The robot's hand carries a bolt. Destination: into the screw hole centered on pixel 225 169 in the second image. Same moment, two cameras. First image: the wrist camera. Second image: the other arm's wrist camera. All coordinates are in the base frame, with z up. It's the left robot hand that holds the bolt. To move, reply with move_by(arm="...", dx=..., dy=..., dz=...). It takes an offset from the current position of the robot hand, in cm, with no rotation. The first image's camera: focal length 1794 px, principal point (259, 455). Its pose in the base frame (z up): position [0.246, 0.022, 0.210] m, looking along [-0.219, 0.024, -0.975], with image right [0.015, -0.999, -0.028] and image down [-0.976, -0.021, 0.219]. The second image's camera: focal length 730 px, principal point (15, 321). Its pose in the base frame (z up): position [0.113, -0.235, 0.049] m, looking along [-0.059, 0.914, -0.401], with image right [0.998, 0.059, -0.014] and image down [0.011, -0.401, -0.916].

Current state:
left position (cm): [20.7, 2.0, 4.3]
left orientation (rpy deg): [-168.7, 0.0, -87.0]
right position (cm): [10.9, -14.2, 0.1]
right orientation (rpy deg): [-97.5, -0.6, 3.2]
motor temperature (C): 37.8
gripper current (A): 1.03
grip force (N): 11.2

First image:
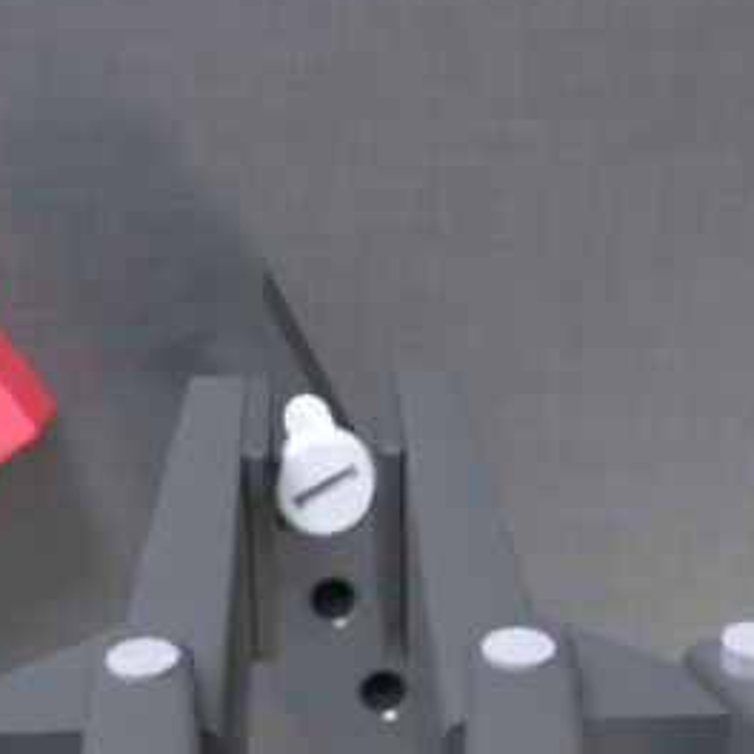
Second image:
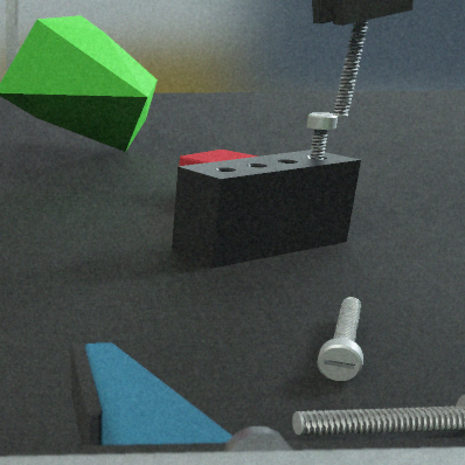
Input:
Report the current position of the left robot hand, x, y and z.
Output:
[20.7, 2.0, 4.3]
